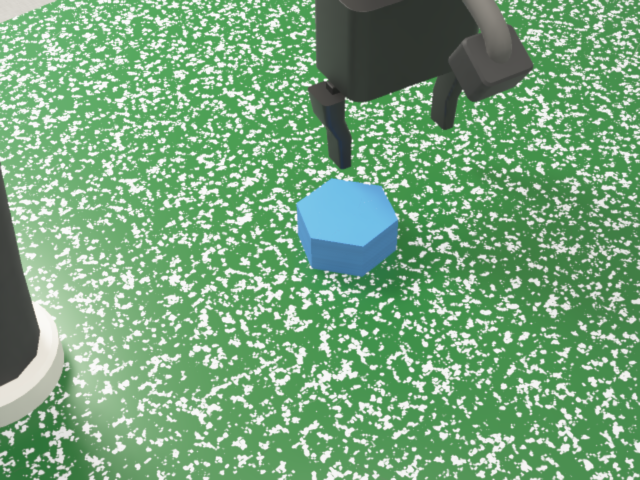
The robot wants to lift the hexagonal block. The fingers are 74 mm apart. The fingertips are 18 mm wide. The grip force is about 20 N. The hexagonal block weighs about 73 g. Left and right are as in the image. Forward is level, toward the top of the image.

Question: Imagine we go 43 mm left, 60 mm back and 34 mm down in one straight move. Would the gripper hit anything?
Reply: Yes
